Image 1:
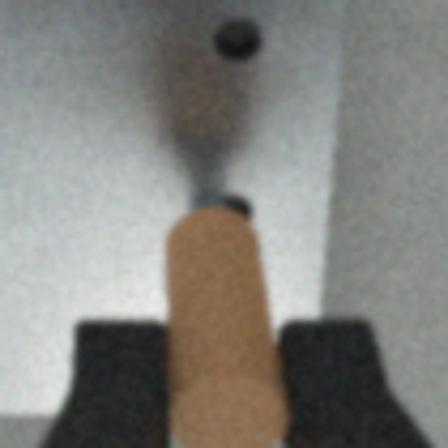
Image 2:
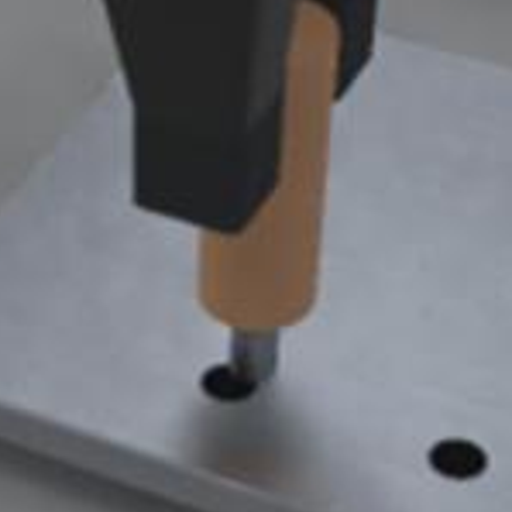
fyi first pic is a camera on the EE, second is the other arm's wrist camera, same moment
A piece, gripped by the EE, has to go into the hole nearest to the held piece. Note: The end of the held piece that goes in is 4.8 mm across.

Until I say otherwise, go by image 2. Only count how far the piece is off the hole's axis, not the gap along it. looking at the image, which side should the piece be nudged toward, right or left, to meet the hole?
left

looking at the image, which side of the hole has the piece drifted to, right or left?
right

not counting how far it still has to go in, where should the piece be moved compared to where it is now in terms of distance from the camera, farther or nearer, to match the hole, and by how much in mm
nearer, 2.2 mm

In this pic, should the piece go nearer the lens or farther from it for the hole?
Nearer

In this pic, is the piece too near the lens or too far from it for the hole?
Too far
